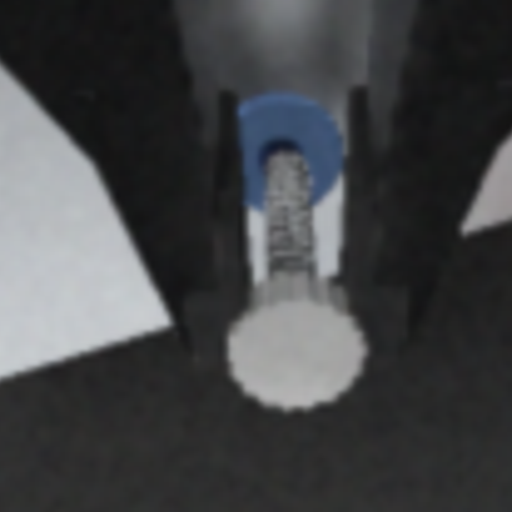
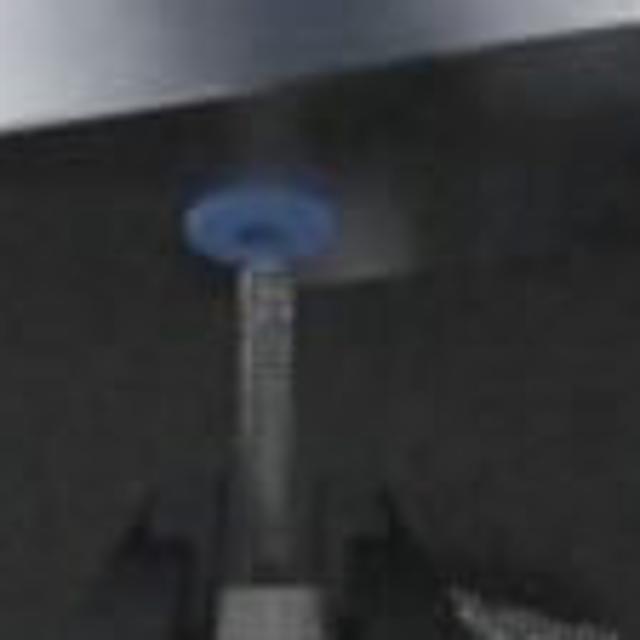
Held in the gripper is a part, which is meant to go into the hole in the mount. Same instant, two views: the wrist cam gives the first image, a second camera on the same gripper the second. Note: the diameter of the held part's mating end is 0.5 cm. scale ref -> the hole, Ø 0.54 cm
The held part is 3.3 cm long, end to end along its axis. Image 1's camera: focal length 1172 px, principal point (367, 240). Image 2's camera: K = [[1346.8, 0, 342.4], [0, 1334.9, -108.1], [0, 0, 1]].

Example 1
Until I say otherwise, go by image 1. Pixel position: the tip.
(286, 171)
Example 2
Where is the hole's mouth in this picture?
(280, 158)
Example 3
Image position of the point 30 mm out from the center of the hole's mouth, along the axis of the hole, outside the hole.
(284, 291)
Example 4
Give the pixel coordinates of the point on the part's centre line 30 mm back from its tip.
(295, 333)
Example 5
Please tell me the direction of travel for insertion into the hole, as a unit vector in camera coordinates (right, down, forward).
[-0.08, -0.46, 0.88]
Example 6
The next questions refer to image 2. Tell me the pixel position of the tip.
(267, 271)
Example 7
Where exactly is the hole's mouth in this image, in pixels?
(261, 236)
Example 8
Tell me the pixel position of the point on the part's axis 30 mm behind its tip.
(265, 611)
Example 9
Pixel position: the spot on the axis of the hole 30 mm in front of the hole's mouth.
(256, 558)
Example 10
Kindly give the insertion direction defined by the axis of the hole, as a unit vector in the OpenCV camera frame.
[-0.02, -0.77, 0.63]
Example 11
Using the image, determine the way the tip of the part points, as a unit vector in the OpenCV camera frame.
[-0.03, -0.82, 0.57]
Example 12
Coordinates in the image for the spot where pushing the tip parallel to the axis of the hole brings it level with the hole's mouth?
(267, 235)
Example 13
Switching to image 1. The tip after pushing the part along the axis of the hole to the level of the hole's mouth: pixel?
(286, 157)
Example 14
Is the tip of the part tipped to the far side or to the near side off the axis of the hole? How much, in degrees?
near side, 5°
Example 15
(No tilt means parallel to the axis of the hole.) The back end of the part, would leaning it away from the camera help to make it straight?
No
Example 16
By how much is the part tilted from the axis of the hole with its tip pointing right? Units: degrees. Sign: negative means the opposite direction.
0
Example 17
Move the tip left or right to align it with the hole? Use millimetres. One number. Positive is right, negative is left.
-0.7
